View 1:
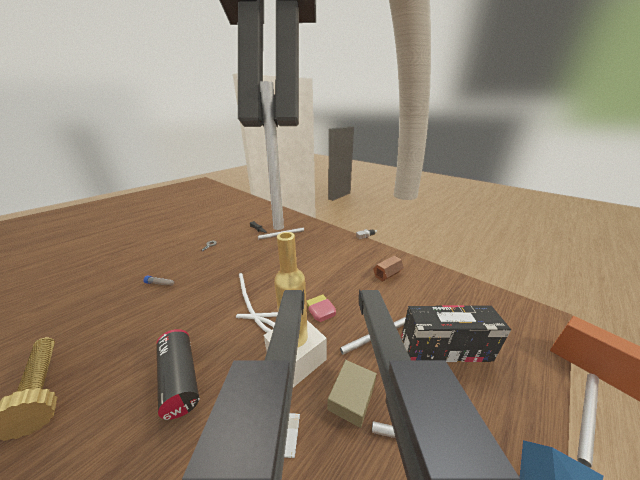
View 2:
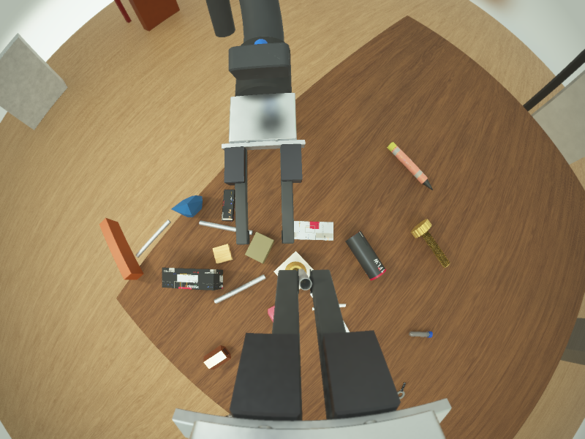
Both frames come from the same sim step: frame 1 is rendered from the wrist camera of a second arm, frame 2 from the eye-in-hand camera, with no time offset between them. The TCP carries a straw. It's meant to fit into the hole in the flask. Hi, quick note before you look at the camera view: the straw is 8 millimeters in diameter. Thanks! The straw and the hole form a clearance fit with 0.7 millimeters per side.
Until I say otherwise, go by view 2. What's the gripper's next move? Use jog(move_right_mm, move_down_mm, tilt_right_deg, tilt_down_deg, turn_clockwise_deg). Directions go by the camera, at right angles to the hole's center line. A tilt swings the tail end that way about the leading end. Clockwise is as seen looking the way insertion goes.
jog(-5.0, -0.3, 0, -4, 0)
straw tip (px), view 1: (278, 227)
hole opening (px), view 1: (285, 235)
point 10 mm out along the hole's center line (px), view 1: (284, 224)
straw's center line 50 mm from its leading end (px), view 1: (273, 160)
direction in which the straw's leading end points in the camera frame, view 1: [0.01, 0.90, 0.43]
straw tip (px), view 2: (301, 272)
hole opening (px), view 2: (296, 272)
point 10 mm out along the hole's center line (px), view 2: (296, 272)
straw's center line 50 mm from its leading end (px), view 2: (302, 277)
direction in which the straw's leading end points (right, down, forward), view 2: [0.00, 0.13, 0.99]
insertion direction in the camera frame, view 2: [0.00, 0.21, 0.98]
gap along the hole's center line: 6.7 mm
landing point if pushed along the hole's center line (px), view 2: (300, 272)
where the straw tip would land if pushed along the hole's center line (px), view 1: (279, 235)
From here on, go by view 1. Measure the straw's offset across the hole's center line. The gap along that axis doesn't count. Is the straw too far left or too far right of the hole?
left
